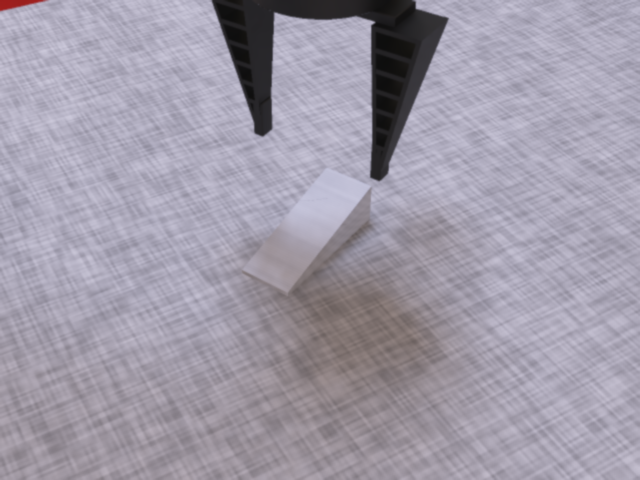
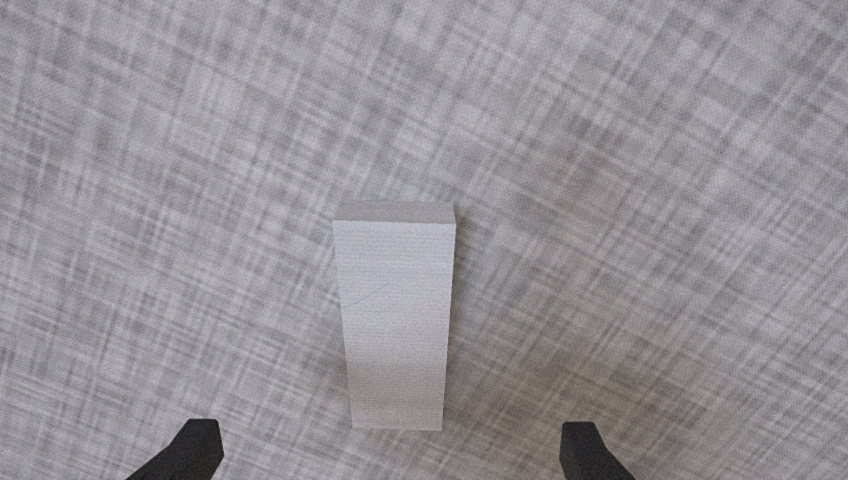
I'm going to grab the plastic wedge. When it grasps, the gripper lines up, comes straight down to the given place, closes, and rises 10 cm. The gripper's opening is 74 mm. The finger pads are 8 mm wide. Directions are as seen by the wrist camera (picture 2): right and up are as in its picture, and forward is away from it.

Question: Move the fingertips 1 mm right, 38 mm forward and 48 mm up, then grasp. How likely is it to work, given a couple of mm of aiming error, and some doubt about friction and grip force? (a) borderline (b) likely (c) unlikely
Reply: b

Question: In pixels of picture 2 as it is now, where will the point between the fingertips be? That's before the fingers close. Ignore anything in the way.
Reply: (401, 225)

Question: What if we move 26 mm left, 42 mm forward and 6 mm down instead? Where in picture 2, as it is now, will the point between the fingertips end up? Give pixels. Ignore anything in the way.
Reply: (316, 399)

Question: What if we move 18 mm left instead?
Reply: (305, 439)
